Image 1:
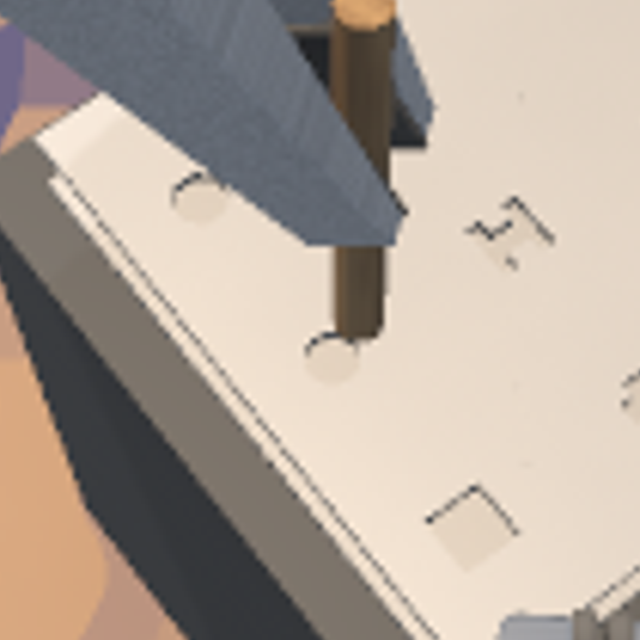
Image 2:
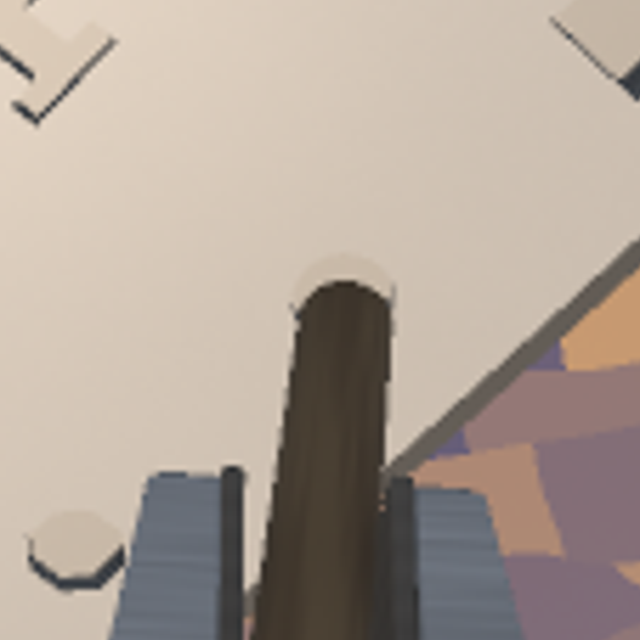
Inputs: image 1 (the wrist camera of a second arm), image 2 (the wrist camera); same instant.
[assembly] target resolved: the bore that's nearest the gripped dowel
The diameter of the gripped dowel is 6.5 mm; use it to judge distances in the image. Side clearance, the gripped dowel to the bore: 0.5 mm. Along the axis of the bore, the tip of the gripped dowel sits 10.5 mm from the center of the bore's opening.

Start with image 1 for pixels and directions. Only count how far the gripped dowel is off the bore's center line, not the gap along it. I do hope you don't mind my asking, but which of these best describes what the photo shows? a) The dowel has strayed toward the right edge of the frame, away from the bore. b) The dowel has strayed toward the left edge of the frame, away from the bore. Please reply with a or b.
a
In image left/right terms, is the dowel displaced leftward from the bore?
No
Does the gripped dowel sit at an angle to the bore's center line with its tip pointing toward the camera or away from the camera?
Toward
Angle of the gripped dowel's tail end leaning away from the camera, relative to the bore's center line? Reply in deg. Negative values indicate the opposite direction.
7
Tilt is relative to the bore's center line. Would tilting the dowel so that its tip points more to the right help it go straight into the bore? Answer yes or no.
yes
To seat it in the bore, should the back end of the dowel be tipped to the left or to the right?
left
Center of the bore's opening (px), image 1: (332, 358)
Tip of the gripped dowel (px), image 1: (359, 321)
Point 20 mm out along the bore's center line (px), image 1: (326, 285)
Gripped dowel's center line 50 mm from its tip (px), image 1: (363, 53)
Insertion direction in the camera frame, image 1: [-0.01, 0.35, 0.94]
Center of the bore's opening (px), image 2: (343, 299)
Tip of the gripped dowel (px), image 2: (345, 323)
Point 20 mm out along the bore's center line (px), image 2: (365, 441)
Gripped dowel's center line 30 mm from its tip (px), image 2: (318, 569)
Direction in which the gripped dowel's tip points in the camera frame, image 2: [0.13, -0.50, 0.85]
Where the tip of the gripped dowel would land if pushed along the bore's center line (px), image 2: (334, 254)
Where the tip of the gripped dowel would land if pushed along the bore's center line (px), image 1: (360, 357)
